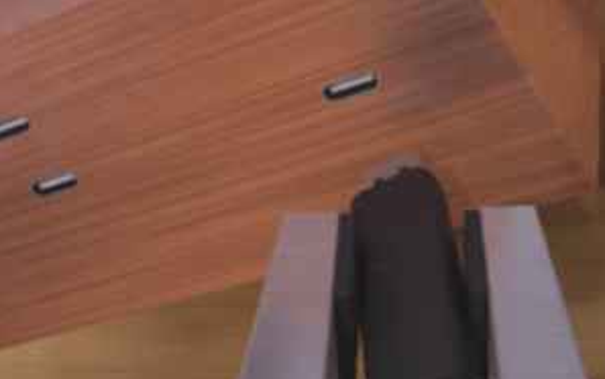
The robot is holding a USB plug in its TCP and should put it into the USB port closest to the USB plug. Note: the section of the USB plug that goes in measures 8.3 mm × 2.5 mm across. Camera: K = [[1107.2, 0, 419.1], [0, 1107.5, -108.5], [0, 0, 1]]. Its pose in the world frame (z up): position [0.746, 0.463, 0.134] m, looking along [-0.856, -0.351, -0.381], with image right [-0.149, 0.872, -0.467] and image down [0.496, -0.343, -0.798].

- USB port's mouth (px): (350, 87)
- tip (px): (392, 166)
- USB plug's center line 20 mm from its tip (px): (408, 269)
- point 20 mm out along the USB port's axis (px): (316, 193)
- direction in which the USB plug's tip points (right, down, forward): [-0.11, -0.39, 0.91]
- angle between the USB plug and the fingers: 7 degrees
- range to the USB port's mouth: 15.5 cm
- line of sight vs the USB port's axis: 42 degrees
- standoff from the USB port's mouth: 5.5 mm
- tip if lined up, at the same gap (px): (341, 114)
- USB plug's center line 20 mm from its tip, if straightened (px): (364, 283)
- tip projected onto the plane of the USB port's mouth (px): (399, 138)
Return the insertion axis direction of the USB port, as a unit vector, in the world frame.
[-1.00, 0.00, 0.00]
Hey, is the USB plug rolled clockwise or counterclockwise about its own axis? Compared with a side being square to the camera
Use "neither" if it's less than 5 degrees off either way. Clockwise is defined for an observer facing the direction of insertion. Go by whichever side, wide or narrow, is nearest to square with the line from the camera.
counterclockwise
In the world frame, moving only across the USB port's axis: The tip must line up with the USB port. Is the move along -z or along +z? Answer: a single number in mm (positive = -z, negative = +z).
-10.6
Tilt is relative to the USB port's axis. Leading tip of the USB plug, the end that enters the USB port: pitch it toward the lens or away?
Toward the lens
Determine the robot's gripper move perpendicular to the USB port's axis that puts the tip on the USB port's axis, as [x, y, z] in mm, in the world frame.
[0.0, -2.0, 10.6]
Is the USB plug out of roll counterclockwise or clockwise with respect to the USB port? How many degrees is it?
2 degrees clockwise
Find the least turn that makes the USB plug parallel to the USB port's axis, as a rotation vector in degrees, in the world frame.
[0, -1, -16]
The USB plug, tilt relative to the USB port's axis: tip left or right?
left
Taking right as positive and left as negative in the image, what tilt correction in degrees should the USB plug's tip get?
13°
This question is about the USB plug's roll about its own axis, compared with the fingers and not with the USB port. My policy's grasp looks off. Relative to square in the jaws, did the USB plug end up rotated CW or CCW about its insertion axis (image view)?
CCW
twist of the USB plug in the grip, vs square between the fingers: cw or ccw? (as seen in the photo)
ccw
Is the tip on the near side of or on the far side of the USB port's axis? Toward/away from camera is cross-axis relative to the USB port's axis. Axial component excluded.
far side
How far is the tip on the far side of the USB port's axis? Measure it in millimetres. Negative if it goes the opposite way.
6.7
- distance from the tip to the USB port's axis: 10.8 mm
